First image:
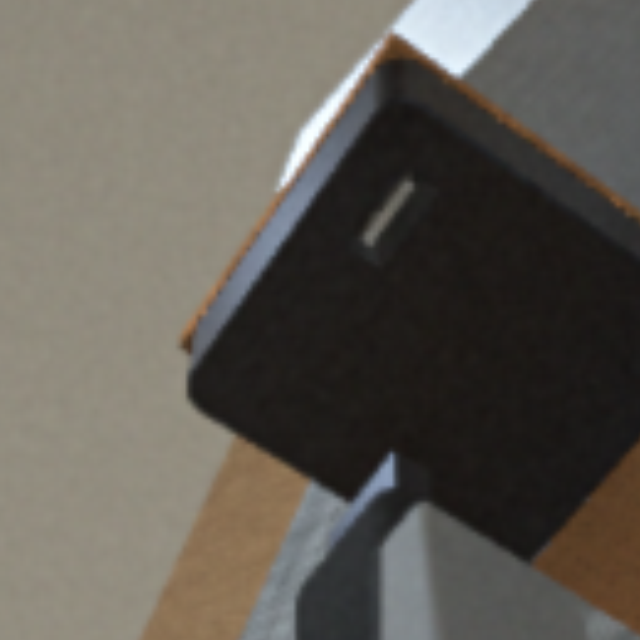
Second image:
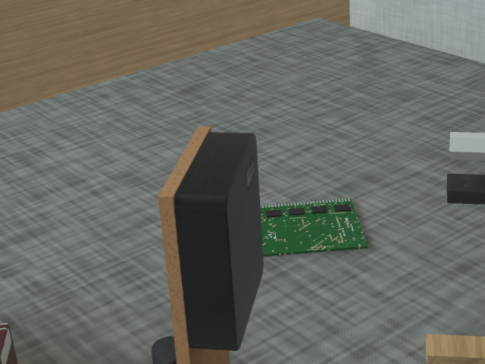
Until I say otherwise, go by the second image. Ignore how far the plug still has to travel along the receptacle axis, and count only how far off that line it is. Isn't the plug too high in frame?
No
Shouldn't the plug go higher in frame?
Yes
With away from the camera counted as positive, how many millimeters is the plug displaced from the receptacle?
-4.4 mm
